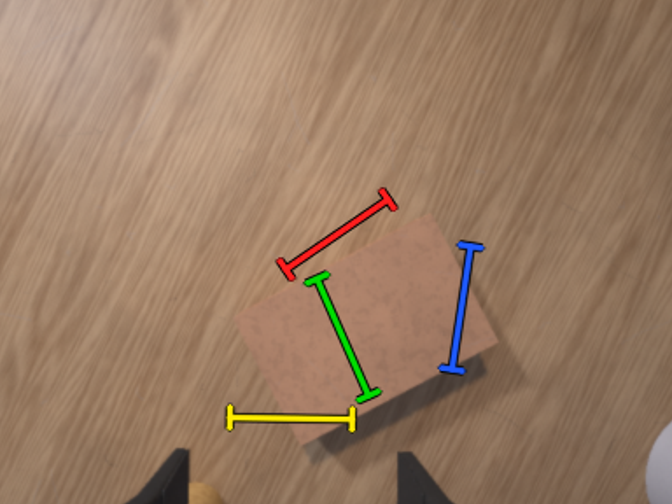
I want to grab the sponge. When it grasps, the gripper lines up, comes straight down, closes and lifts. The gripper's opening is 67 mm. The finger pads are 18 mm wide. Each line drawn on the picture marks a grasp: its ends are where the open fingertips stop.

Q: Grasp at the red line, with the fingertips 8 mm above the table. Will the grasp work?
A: No
